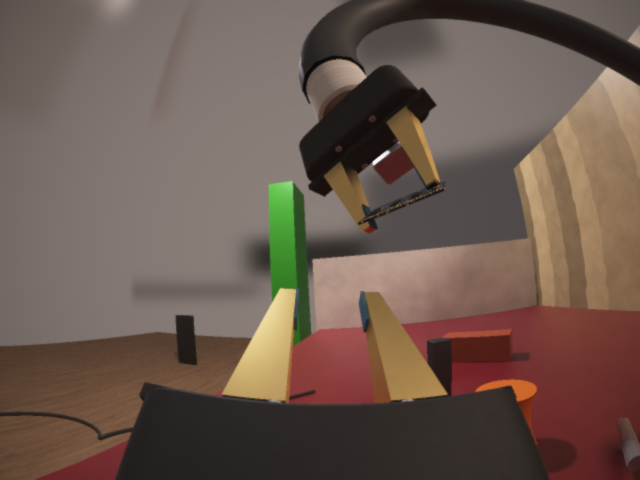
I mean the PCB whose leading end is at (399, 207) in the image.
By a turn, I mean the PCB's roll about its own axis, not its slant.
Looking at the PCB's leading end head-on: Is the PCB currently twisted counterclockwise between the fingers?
No
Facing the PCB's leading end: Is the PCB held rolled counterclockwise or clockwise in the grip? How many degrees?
13° clockwise
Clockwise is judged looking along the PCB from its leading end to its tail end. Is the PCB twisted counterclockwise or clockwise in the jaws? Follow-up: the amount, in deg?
13° clockwise
